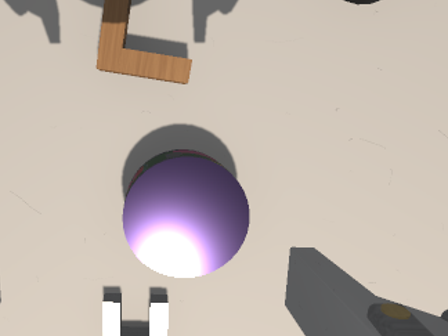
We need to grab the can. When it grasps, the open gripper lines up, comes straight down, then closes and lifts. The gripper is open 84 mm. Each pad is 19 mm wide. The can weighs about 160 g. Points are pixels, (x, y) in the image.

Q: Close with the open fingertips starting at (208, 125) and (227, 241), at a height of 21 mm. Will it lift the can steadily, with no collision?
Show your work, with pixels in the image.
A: Way in: a finger hits the can at (220, 260).
Answer: No.
